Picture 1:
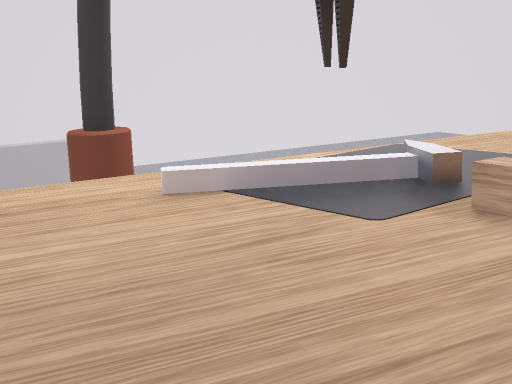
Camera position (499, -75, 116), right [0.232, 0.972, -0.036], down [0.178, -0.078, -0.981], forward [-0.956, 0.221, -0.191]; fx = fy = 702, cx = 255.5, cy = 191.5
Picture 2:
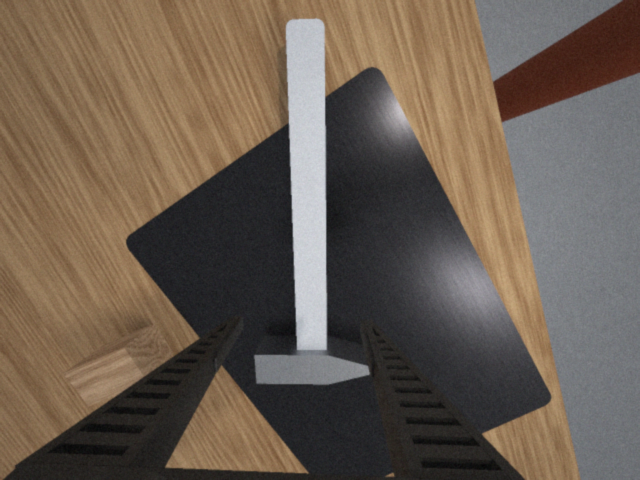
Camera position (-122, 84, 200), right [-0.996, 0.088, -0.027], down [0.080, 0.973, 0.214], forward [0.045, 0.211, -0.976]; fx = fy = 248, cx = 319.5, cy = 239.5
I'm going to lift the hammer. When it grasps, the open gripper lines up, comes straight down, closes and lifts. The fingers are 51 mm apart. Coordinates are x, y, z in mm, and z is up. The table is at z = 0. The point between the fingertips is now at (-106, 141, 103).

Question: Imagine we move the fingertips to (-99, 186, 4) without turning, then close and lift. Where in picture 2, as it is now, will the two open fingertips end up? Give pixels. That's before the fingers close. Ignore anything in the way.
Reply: (280, 308) and (339, 309)

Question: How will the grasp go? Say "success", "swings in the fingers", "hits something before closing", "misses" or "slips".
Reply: success
